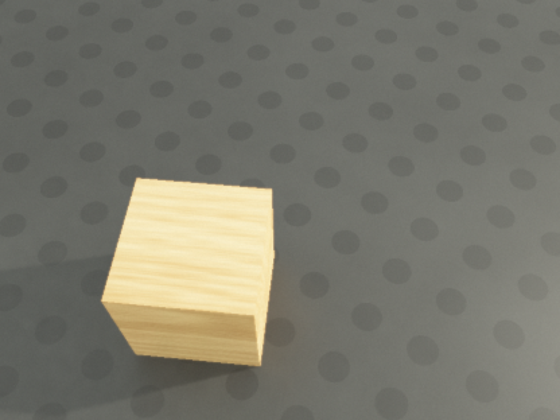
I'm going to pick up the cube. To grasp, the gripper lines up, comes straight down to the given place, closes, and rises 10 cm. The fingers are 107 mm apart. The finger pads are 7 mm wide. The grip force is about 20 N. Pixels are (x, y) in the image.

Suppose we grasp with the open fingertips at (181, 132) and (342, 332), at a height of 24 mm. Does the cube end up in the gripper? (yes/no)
no
